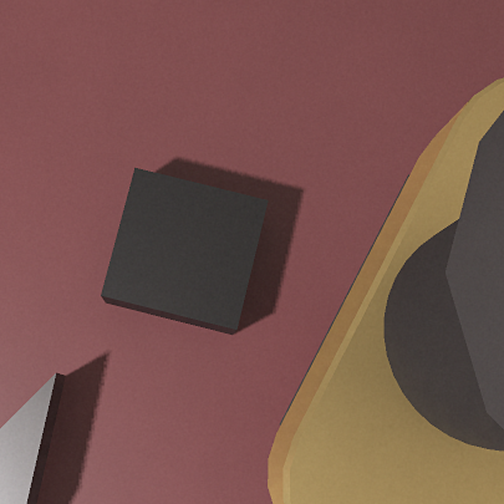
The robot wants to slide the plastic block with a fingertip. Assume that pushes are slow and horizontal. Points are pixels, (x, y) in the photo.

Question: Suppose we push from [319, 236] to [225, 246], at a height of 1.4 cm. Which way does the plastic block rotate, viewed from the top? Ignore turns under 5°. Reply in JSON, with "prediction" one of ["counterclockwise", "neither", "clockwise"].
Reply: {"prediction": "neither"}
